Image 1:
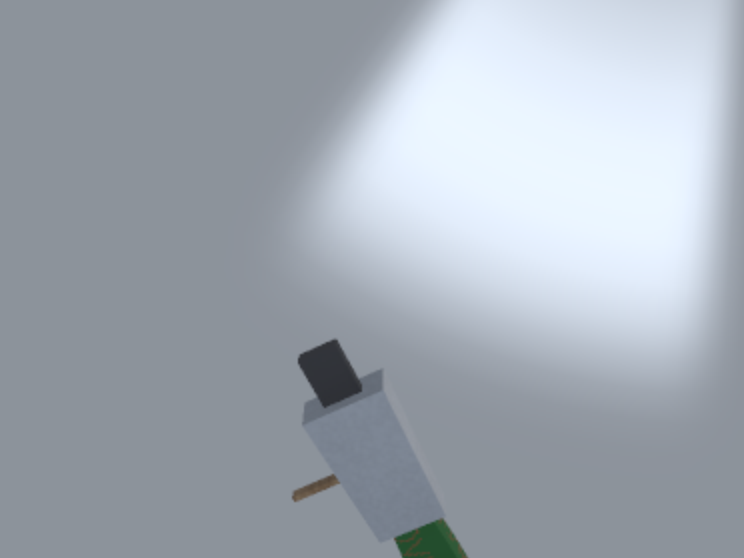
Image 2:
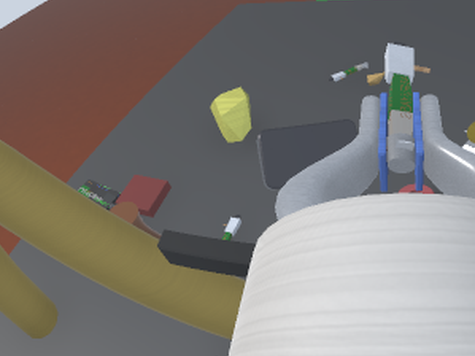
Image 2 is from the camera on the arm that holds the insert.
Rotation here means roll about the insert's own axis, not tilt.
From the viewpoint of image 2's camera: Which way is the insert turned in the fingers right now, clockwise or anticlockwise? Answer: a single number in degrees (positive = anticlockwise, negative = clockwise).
-14
